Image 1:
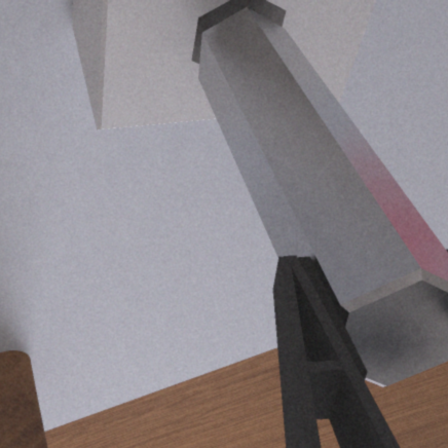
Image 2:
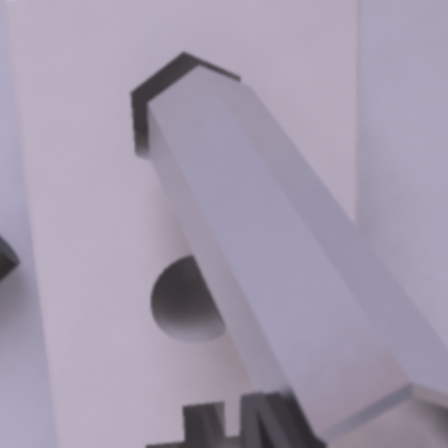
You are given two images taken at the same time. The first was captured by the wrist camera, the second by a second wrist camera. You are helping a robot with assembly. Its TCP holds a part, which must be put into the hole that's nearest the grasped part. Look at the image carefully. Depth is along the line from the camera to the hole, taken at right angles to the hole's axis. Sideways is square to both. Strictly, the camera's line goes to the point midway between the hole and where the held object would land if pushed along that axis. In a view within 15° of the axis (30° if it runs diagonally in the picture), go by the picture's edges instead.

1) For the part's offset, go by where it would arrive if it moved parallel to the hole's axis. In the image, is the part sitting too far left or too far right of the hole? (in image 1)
Left

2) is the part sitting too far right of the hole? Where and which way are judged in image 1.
no

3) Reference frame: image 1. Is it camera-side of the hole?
Yes.

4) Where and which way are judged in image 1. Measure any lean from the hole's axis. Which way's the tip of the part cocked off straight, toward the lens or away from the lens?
Away
